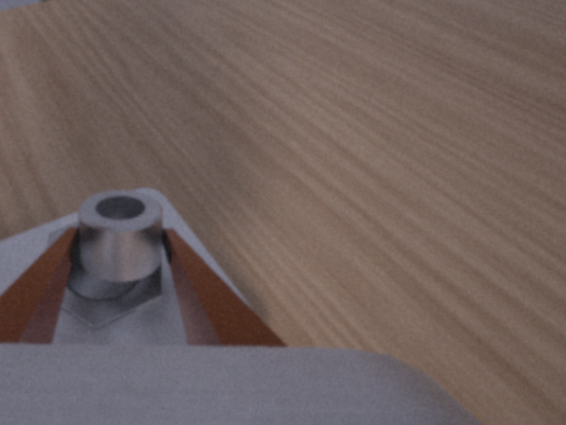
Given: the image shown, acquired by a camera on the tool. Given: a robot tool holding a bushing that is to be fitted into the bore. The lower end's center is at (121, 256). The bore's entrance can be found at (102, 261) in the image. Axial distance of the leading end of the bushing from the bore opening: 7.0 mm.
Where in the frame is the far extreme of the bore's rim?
(100, 230)

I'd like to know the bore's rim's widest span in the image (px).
78 px

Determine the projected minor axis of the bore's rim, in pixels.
66 px

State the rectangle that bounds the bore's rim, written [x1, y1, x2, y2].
[62, 230, 140, 297]

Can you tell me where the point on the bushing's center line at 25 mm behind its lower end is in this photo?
(120, 209)

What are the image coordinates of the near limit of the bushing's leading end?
(124, 281)

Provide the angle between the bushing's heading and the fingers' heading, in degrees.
76°

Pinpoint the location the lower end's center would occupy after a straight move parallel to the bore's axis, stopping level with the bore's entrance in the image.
(121, 264)

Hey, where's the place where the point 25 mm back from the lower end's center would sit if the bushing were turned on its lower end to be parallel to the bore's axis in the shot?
(119, 223)

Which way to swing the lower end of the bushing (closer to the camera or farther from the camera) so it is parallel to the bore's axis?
Farther

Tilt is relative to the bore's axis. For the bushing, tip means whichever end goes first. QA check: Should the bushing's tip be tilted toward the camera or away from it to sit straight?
The tip should be tilted 21° away from the camera.

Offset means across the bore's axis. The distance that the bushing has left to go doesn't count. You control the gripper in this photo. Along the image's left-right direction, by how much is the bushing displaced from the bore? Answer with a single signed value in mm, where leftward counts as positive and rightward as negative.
-9 mm

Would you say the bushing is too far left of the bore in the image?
No

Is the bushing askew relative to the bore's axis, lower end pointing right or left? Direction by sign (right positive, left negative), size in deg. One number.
-2

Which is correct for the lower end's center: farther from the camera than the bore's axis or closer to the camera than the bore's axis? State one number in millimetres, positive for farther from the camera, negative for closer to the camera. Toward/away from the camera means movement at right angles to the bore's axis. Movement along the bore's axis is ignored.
-2

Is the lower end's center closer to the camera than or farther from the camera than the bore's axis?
Closer

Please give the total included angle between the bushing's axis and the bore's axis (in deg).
21°
